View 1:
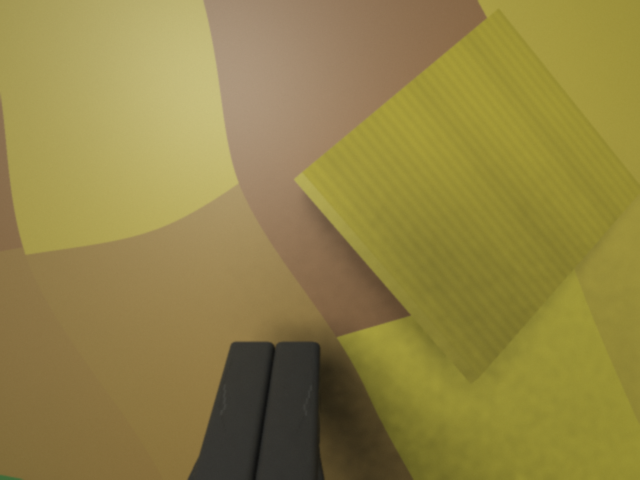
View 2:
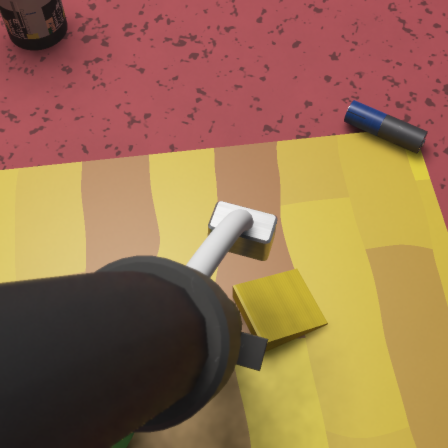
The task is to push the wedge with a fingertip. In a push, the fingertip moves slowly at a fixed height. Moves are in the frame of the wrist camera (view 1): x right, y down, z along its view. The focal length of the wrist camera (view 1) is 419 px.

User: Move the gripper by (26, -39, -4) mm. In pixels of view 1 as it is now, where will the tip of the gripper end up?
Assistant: (410, 164)

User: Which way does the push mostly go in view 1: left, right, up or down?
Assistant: up

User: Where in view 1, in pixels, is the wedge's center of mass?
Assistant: (451, 207)

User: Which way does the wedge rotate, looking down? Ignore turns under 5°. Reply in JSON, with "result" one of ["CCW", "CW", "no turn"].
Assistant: {"result": "CW"}
